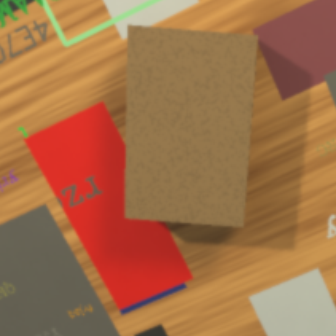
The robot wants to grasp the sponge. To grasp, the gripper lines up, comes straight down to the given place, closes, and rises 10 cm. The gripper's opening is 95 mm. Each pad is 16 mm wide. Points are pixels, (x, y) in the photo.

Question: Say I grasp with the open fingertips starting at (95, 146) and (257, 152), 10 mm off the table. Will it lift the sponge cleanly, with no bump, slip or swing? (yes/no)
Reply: yes
